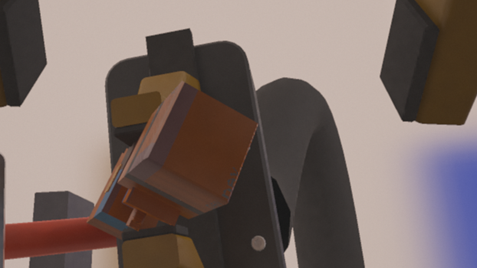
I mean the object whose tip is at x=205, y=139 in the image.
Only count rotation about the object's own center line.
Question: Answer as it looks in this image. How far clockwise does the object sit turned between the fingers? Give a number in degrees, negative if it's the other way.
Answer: 31

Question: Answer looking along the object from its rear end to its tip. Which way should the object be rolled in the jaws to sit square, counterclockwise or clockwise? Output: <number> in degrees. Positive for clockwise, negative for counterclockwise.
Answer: 31
